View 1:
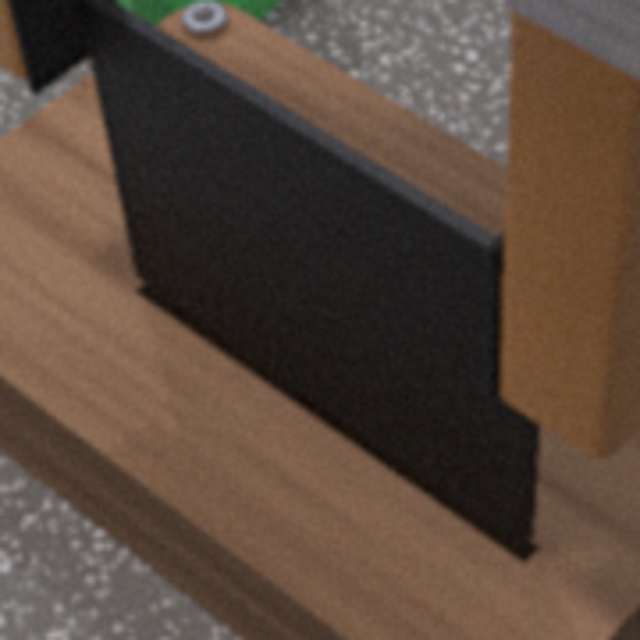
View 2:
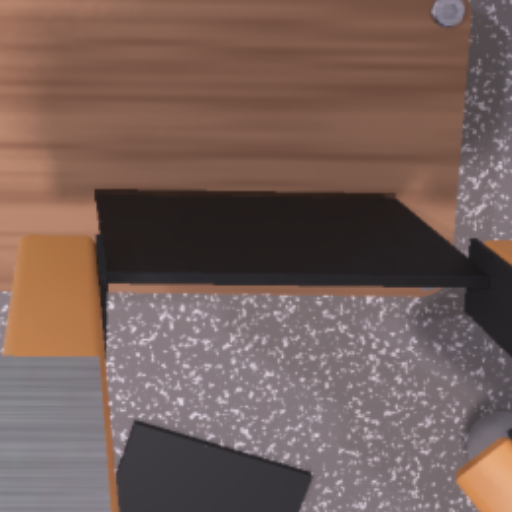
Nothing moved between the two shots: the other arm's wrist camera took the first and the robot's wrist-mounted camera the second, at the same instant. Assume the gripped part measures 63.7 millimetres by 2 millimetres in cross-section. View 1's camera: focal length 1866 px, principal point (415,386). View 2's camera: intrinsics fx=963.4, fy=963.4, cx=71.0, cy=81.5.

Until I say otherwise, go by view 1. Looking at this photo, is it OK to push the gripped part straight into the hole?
Yes. It's lined up and straight, so guide it straight in.
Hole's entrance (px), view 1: (325,412)
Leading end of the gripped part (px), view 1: (323,399)
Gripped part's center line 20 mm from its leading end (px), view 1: (313,291)
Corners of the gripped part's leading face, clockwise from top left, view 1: (139,279), (150,270), (529,533), (518,545)
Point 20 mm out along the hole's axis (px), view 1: (314,305)
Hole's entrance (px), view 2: (244,197)
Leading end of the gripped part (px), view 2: (246,200)
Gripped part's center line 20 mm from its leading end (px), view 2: (265,230)
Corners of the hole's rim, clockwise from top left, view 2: (94,188), (395,193), (394,206), (94,202)
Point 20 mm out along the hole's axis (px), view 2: (262,226)
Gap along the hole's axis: 2 mm
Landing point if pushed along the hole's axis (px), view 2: (244,197)
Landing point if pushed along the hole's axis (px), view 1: (325,411)
